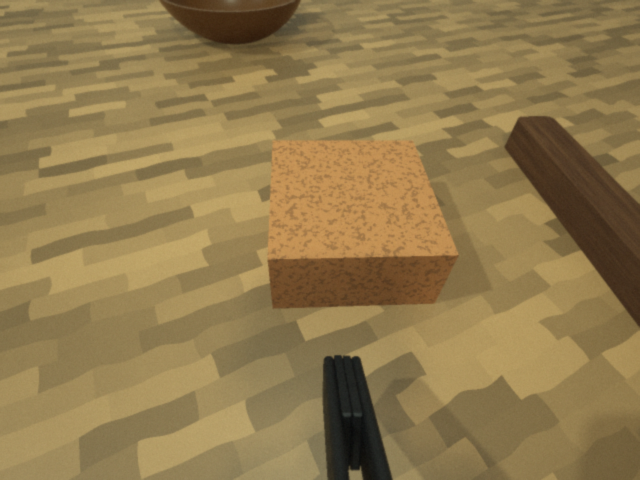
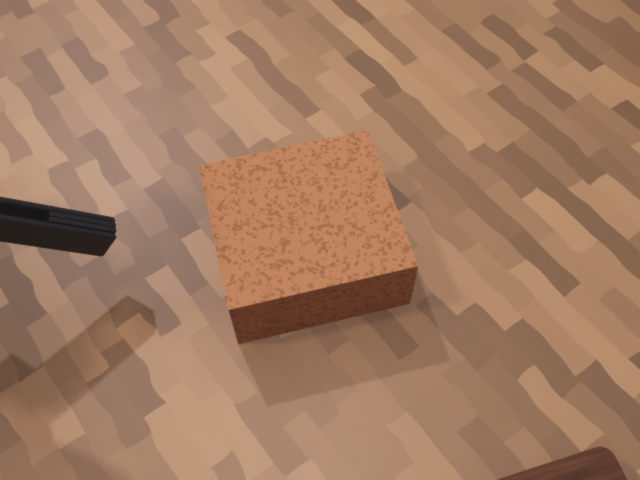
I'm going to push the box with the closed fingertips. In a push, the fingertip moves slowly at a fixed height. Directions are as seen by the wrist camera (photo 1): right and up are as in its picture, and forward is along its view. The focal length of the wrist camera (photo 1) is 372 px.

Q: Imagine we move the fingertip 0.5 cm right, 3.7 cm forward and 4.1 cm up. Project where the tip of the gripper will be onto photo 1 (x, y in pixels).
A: (347, 244)

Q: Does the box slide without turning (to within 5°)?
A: Yes.
